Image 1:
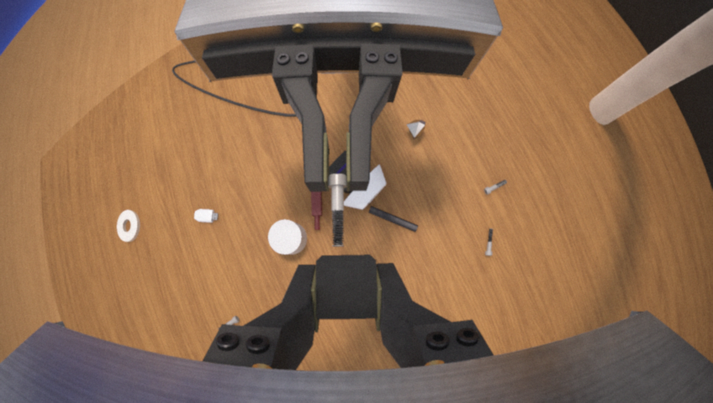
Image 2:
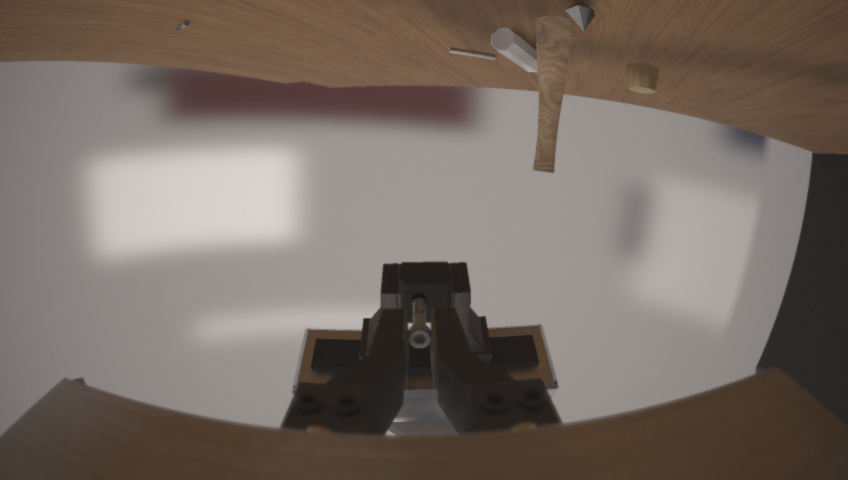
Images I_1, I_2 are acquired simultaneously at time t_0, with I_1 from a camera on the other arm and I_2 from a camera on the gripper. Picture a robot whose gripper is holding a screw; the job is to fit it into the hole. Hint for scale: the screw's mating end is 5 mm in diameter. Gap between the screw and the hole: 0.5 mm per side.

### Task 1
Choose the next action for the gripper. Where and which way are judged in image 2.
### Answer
It's lined up and straight, so guide it straight in.
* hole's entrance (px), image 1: (339, 255)
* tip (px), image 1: (338, 246)
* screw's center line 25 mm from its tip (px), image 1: (337, 184)
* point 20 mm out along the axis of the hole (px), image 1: (338, 205)
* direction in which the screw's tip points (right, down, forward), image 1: [0.02, 0.98, -0.17]
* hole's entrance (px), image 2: (419, 299)
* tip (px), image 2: (419, 303)
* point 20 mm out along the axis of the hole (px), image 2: (420, 321)
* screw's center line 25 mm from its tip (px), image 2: (419, 333)
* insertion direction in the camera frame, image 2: [-0.02, -0.26, 0.97]
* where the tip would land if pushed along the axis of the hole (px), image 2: (419, 299)
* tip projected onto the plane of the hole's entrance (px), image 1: (338, 255)
